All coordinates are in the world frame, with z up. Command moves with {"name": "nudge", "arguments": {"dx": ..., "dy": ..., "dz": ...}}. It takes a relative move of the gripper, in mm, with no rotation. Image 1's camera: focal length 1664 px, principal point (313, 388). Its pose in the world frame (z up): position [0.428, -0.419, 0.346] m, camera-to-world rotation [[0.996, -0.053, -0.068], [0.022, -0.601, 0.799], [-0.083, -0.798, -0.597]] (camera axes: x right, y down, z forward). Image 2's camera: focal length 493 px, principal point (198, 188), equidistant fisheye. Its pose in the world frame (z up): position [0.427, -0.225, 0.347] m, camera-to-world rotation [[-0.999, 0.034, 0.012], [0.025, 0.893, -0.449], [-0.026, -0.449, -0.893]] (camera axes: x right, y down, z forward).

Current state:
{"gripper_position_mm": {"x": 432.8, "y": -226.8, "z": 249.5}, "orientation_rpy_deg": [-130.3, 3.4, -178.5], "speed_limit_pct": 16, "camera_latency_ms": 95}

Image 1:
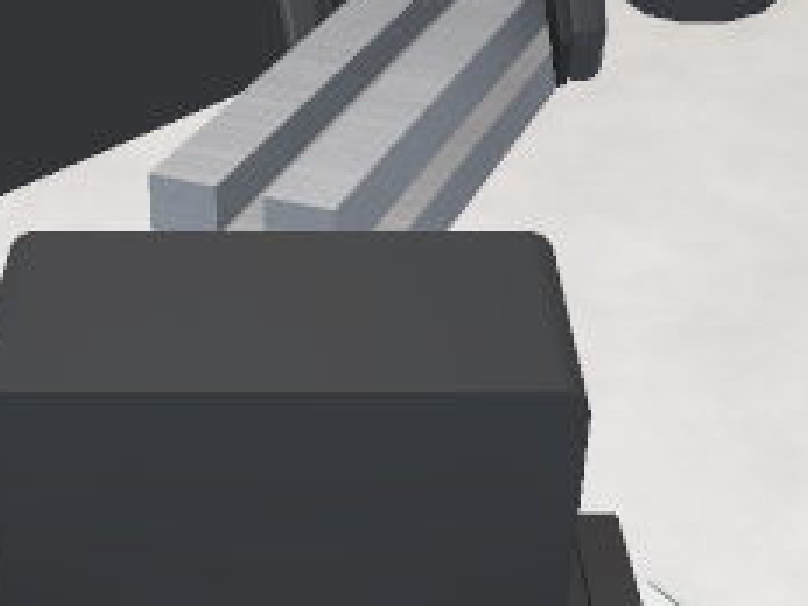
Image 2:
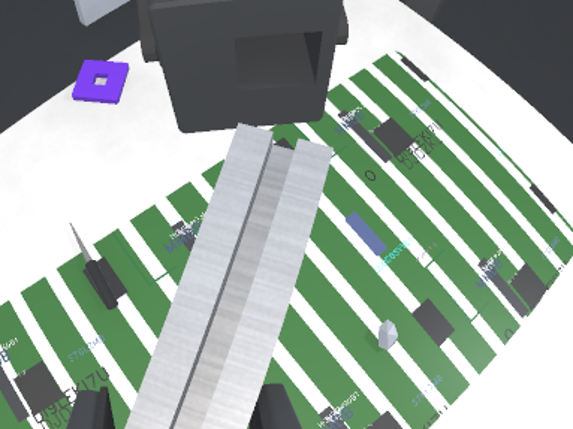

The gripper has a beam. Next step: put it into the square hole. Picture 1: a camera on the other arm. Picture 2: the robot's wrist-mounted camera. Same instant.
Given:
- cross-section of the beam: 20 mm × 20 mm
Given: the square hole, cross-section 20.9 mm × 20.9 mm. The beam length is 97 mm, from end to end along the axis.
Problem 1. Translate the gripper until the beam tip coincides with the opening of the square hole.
{"name": "nudge", "arguments": {"dx": -1.8, "dy": -27.6, "dz": -0.4}}
